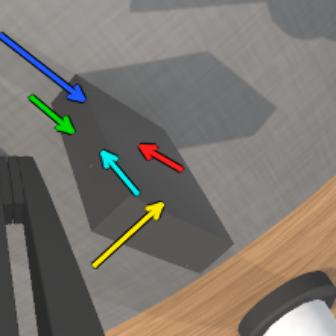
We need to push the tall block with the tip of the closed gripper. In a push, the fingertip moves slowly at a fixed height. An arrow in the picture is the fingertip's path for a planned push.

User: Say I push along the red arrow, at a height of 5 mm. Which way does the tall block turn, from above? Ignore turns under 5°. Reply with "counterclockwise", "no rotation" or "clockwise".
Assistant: no rotation
